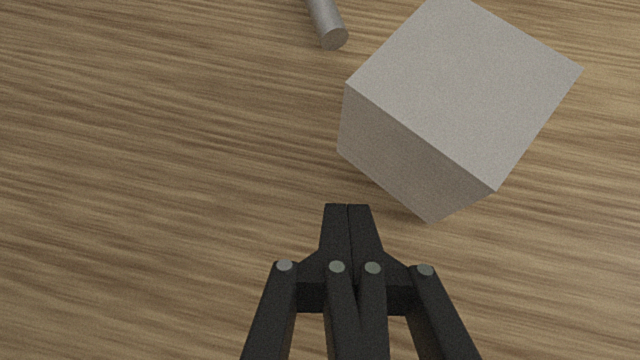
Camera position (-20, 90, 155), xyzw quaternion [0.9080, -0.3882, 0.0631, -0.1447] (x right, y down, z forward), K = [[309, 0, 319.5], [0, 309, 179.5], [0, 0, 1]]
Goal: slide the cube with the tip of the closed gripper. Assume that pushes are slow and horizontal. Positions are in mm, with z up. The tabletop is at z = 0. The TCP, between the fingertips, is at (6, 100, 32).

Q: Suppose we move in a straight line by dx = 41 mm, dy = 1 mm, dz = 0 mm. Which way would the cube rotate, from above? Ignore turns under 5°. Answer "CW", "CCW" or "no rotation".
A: no rotation

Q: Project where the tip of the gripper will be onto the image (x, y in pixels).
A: (406, 148)

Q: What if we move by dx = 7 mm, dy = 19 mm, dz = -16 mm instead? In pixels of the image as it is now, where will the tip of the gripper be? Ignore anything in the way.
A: (323, 186)

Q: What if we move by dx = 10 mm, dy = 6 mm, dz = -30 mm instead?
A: (344, 206)

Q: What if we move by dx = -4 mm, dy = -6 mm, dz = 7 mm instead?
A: (351, 230)

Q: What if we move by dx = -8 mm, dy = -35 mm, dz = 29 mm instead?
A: (426, 299)
